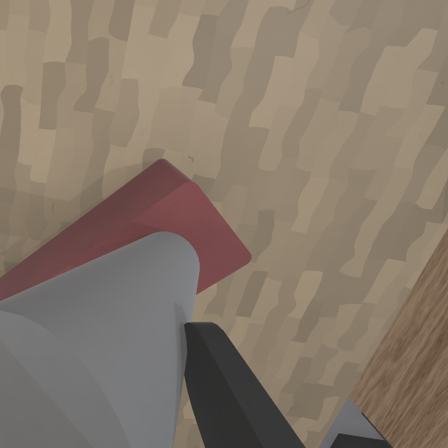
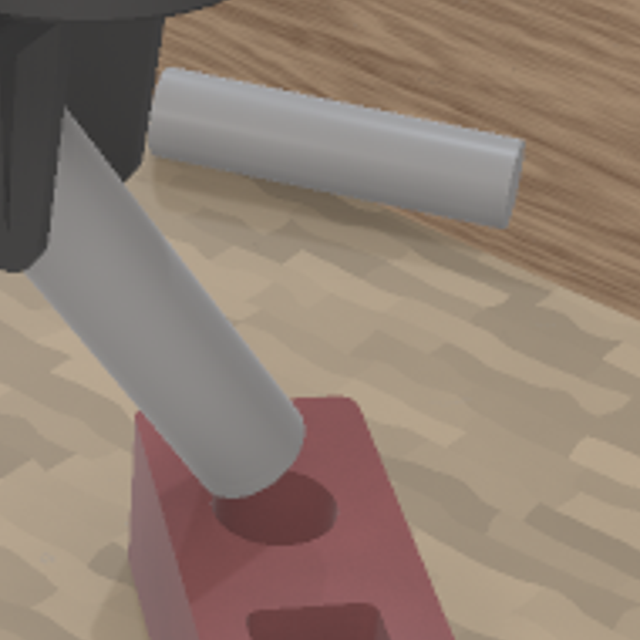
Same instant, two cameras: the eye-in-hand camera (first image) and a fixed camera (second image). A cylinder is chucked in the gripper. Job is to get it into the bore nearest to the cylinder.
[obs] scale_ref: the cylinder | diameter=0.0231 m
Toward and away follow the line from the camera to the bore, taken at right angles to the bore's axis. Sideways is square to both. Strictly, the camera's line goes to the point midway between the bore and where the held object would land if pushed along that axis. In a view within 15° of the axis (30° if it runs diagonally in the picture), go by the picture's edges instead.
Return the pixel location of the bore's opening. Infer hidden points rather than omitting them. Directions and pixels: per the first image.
(150, 265)
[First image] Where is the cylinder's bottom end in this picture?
(166, 262)
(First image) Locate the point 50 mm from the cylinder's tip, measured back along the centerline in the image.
(135, 301)
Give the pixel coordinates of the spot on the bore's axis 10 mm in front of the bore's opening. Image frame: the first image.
(157, 281)
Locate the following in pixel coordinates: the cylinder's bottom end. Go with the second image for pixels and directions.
(251, 448)
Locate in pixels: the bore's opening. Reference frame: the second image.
(274, 506)
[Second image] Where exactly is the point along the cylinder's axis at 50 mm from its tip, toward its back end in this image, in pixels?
(117, 282)
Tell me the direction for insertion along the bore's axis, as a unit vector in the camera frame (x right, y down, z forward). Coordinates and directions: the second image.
[-0.10, 0.76, 0.64]
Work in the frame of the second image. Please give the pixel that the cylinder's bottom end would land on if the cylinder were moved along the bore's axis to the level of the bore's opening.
(248, 483)
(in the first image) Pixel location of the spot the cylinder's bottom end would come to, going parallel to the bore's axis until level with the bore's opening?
(160, 249)
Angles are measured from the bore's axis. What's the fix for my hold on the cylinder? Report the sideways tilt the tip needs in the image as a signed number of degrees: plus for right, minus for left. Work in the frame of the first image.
-12.8°
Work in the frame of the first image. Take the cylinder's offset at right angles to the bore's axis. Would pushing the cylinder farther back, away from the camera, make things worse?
No
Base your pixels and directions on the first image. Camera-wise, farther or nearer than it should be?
Nearer
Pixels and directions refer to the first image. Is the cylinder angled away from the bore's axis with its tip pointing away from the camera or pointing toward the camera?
Away
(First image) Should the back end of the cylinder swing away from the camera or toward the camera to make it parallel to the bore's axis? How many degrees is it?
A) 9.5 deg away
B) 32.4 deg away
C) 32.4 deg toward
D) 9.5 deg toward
B
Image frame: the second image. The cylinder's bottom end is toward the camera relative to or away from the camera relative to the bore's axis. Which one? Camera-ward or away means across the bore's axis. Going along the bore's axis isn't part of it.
Away
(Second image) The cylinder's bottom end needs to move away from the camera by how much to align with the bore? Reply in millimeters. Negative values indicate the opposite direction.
-6.4
